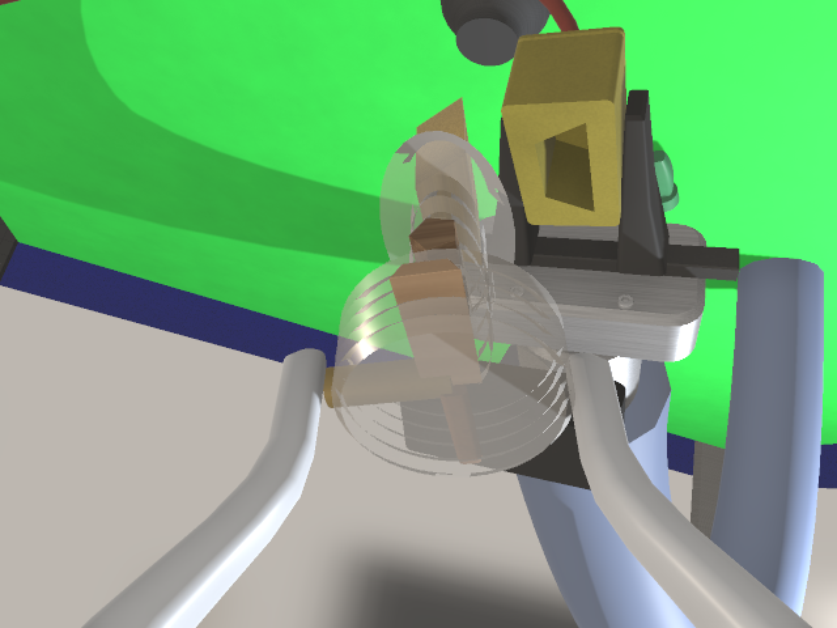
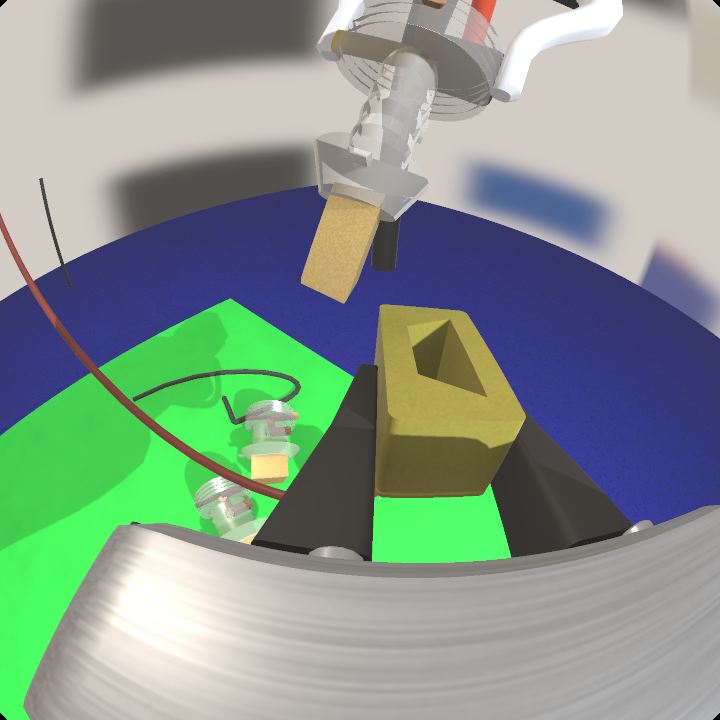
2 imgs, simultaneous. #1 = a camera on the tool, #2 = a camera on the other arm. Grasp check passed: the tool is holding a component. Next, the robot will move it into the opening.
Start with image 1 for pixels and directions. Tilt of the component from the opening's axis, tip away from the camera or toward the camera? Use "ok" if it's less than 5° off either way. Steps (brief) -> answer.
If it were straight, the component would be seen about 50° from end-on
It's seen about 34° from end-on
Its tail end leans 50 - 34 = 16° toward the camera, so its tip points away from the camera
Answer: away
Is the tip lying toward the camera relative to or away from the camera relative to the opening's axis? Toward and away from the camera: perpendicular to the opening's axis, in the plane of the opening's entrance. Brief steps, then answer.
Image 1: tip at (447,155), opening at (565,171)
Image 2: tip at (330,285), opening at (439,348)
Let g be the gap along the axis, d the offset away from image 1's camera, and s the offset to the right in image 1
s ≈ -29.7 mm
In image 1 it looks -0.3 mm out along the axis: 0.76 g + 0.64 d + 0.07 s = -0.3
In image 2 it looks 9.8 mm out along the axis: 0.87 g - 0.49 d - 0.01 s = 9.8
Solving: g = 7.5 mm, d = -6.1 mm
Answer: toward
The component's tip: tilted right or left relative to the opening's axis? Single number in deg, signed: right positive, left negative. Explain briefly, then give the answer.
Tip at (447,155)
50 mm back along its center line: (450,305)
If it were straight, that would be at (396,335)
The difference has a component of 50.5 px right
At about 4.91 px/mm, that's 50.5 / 4.91 = 10.3 mm
Its tail end leans asin(10.3 / 50) = 12° that way, so its tip points left
Answer: -12
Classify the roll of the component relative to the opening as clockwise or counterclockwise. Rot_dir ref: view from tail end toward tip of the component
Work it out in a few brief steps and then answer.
Across its tip, its midline runs from (425,158) to (469,152)
Matched to the opening, that would run from (425,160) to (468,150)
So it's rolled about 5° clockwise
Answer: clockwise
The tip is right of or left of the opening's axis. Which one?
left
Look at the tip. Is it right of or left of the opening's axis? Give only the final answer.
left
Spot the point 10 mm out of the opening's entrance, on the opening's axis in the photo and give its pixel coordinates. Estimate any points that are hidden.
(559,202)
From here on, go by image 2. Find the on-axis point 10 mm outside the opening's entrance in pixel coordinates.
(447,308)
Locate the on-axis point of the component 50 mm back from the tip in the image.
(398,107)
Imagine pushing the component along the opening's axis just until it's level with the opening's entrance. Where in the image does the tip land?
(329,312)
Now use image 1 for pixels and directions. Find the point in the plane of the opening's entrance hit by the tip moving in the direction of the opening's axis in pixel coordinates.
(453,132)
